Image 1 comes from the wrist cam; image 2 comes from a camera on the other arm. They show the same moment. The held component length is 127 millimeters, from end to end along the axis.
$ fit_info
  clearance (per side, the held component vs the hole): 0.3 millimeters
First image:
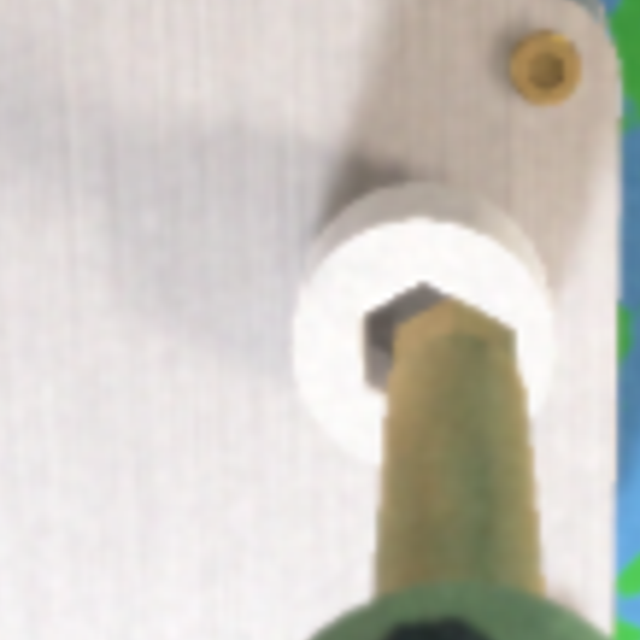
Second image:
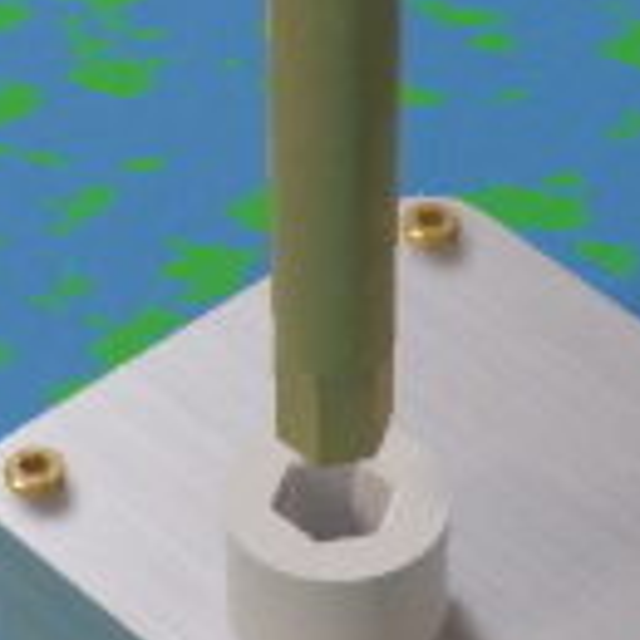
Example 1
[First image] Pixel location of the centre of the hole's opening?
[423, 350]
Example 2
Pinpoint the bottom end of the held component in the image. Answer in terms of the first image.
[456, 359]
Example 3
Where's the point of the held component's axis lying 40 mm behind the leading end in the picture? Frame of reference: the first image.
[458, 564]
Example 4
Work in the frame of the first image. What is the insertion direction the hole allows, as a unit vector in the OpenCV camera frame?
[-0.10, -0.41, 0.91]
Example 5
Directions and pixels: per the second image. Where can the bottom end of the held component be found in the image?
[334, 433]
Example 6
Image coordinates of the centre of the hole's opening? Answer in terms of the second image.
[335, 497]
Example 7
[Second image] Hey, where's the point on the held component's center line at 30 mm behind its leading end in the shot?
[334, 122]
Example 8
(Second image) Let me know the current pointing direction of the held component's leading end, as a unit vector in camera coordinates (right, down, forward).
[-0.05, 0.63, 0.77]
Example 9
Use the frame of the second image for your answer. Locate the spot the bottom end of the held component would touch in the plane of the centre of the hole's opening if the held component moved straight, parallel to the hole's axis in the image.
[334, 525]
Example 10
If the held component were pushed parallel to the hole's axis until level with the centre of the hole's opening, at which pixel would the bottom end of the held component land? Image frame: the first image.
[455, 319]
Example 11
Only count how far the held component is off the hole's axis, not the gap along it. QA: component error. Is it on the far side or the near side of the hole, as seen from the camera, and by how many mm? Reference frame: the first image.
Near side, 2.2 mm
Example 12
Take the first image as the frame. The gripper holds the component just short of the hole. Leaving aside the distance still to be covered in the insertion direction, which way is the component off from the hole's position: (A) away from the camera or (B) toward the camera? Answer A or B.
B
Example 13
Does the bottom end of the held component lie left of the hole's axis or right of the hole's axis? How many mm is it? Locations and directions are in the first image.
Right, 2.2 mm
